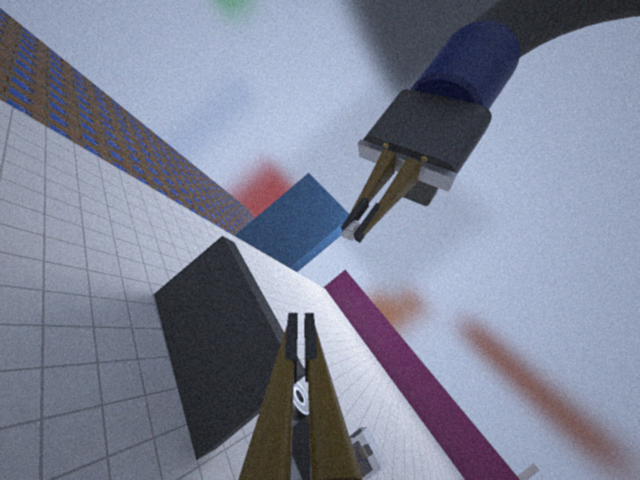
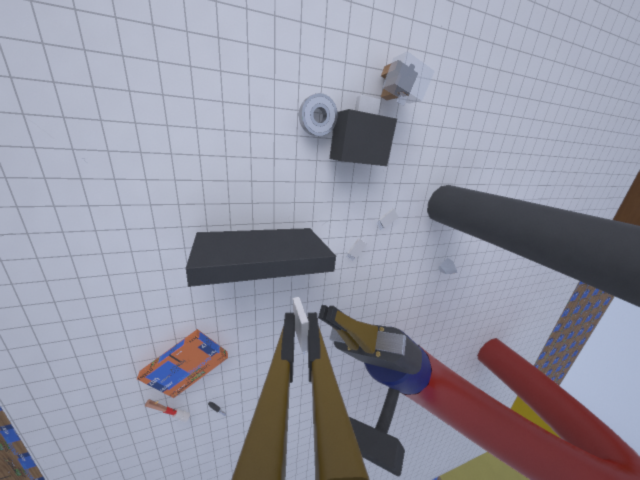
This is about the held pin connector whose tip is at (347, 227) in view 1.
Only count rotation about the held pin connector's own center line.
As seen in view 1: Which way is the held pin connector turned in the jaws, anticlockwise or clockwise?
clockwise
